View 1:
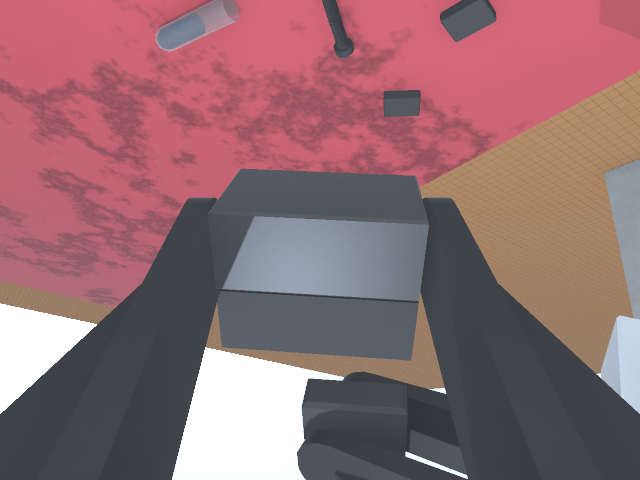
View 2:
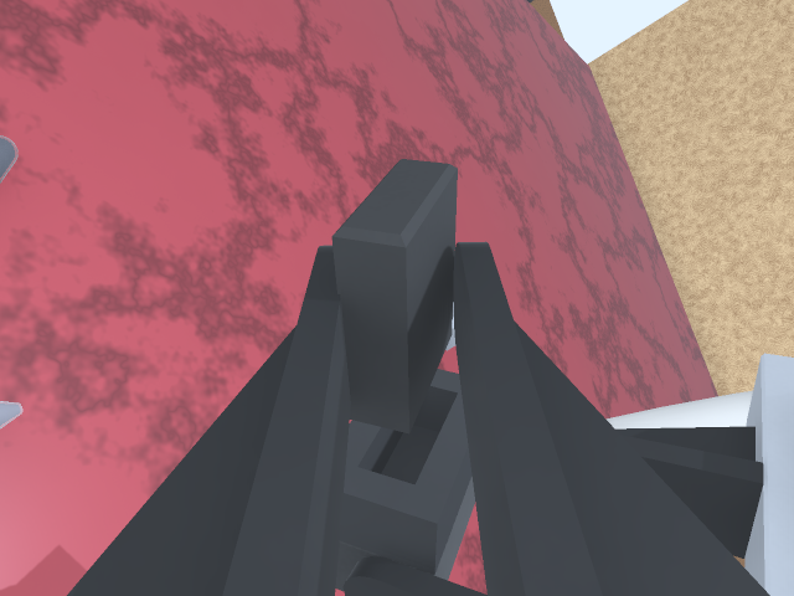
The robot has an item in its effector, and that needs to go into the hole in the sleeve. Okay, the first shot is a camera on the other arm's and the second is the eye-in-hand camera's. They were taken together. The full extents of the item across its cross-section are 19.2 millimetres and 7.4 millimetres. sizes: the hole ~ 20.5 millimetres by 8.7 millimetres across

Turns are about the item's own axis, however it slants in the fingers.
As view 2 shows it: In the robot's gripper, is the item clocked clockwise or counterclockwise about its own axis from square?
clockwise
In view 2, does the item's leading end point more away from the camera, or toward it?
away
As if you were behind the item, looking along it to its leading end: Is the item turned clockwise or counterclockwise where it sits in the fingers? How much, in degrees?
clockwise, 19°
